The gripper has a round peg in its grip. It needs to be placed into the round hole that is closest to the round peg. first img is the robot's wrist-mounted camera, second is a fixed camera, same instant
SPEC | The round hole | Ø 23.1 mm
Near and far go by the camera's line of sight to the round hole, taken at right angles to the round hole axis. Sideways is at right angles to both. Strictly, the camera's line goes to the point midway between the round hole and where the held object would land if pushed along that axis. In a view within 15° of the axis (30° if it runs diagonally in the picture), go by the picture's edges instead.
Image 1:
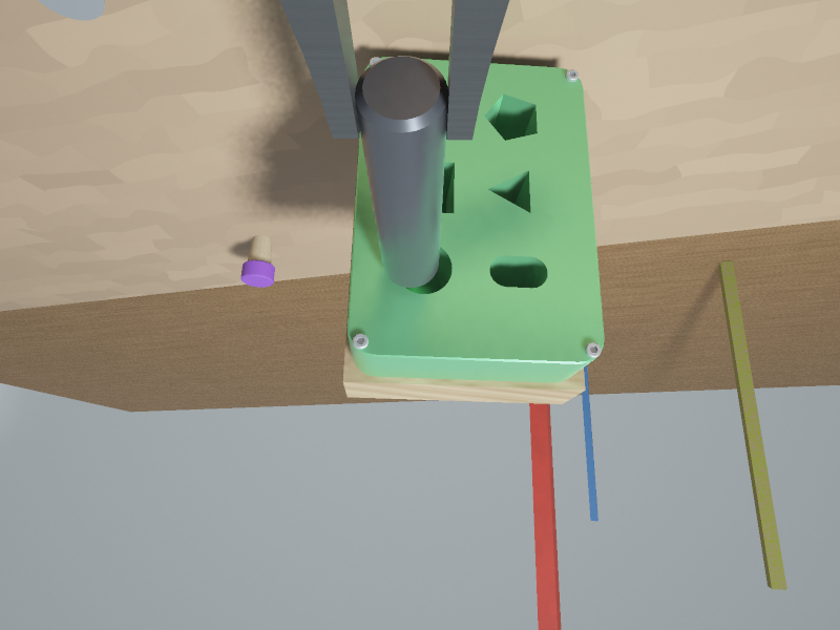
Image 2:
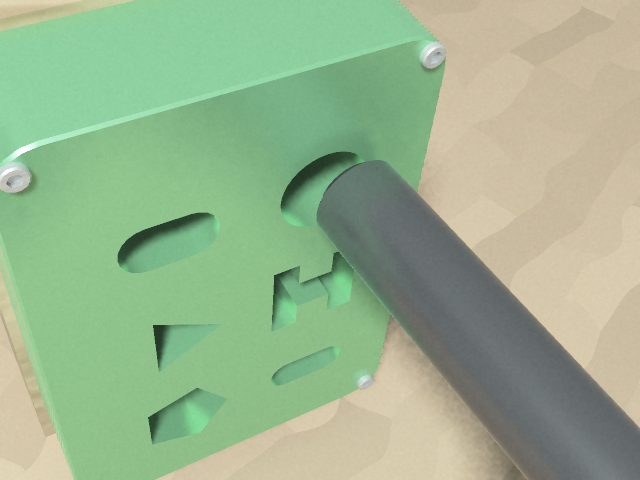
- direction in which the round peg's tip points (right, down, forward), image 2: [-0.54, -0.66, 0.52]
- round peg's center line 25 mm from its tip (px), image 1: [409, 235]

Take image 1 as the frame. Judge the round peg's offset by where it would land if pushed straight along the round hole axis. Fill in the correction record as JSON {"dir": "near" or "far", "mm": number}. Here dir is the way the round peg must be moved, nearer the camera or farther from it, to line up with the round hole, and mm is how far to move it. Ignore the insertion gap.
{"dir": "far", "mm": 0.7}
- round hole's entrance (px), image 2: [324, 190]
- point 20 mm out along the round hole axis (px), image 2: [367, 248]
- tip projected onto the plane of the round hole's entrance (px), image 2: [344, 183]
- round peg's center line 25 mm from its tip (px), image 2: [415, 264]
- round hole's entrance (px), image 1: [423, 267]

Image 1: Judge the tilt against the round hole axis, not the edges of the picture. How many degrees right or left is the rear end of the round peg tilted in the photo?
4.0° left.
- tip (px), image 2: [351, 192]
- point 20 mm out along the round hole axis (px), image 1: [427, 245]
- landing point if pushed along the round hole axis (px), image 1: [410, 267]
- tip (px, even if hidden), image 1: [410, 263]
